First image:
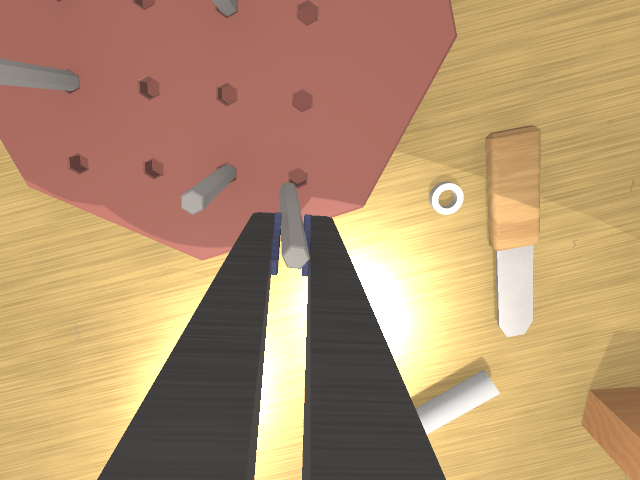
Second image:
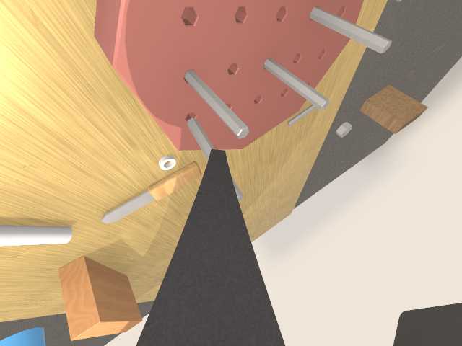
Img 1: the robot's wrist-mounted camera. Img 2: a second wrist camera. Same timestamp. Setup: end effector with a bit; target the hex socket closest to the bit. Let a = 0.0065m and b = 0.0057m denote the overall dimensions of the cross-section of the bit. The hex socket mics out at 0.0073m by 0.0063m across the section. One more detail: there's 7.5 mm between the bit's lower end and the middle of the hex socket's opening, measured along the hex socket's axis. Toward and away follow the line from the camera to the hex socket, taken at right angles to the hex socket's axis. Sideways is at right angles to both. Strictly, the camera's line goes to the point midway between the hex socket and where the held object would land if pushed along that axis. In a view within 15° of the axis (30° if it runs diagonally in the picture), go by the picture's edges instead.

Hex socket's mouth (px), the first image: (298, 178)
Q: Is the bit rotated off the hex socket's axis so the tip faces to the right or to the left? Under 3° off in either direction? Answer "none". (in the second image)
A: Right
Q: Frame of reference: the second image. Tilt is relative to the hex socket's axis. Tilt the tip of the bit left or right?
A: Left
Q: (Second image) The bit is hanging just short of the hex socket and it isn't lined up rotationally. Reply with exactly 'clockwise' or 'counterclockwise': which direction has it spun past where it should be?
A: counterclockwise
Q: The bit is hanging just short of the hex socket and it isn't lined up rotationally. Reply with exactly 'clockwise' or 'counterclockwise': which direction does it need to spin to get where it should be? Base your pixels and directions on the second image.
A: clockwise
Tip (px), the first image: (288, 190)
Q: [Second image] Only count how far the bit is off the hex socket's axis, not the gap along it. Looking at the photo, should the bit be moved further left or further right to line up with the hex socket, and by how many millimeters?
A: Further right, 1.3 mm
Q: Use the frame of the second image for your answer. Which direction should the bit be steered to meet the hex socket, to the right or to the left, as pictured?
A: It should be steered to the right.
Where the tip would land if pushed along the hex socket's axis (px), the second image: (186, 114)
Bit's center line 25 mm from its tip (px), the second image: (209, 151)
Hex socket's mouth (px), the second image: (191, 117)
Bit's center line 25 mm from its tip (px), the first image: (290, 212)
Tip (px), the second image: (191, 121)
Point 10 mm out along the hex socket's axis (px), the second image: (198, 127)
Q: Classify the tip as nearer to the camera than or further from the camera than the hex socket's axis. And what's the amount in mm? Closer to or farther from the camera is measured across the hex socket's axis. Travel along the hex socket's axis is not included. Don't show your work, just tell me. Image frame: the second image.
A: Nearer, 4.7 mm
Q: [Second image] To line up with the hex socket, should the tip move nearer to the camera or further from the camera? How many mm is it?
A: Further, 4.7 mm
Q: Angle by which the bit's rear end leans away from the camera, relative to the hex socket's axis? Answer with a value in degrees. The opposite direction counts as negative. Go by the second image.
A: 0.9
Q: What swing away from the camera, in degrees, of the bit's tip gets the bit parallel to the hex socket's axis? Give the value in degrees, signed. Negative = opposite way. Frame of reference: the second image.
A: 0.9
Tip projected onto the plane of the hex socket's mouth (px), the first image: (288, 186)
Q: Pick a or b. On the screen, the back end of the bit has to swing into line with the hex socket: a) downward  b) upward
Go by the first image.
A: b
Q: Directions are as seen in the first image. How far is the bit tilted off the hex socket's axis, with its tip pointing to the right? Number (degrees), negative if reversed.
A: -3.2
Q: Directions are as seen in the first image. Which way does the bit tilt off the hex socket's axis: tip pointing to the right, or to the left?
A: Left
